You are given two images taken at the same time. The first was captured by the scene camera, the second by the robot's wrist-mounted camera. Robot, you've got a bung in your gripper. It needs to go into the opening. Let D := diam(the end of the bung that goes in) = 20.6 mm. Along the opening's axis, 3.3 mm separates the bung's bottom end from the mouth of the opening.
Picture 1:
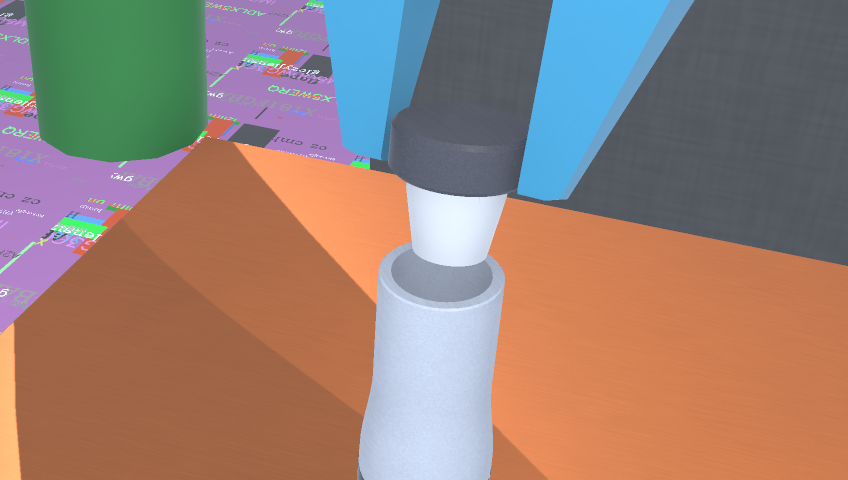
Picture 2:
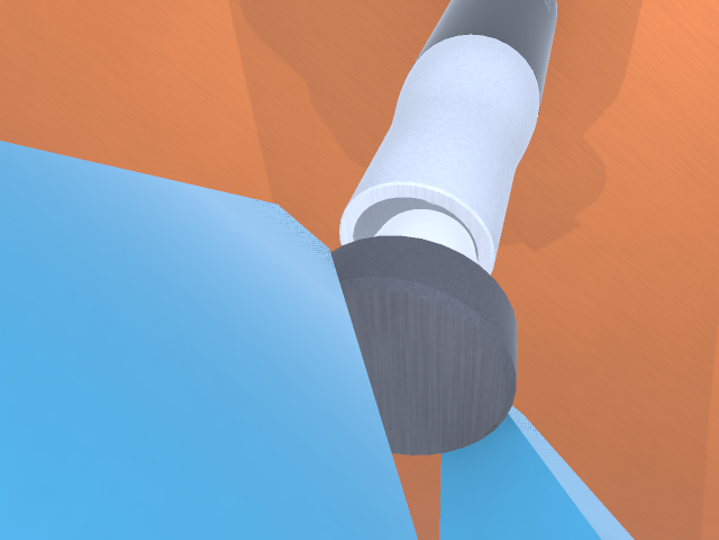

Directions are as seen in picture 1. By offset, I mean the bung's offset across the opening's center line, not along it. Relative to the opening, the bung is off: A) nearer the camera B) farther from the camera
B

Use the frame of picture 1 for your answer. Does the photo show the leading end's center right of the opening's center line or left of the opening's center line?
Right

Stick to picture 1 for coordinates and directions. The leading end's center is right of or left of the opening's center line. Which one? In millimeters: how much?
Right, 1 mm

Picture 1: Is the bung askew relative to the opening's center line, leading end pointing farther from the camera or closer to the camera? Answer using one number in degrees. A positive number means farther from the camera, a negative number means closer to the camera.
-8.8

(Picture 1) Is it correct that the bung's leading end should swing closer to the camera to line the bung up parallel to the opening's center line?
No
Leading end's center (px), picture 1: (449, 250)
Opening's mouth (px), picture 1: (442, 272)
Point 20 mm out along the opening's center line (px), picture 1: (449, 188)
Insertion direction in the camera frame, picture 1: [-0.07, 0.85, 0.53]
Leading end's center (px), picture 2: (424, 253)
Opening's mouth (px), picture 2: (413, 250)
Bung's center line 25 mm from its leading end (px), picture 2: (394, 364)
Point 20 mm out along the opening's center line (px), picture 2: (379, 340)
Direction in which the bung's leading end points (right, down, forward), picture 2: [0.24, -0.57, 0.79]
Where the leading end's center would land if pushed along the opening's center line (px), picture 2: (429, 239)
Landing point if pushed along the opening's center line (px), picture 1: (448, 263)

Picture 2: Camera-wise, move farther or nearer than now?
Farther

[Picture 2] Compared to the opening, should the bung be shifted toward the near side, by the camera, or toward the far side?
Toward the far side, 3 mm.
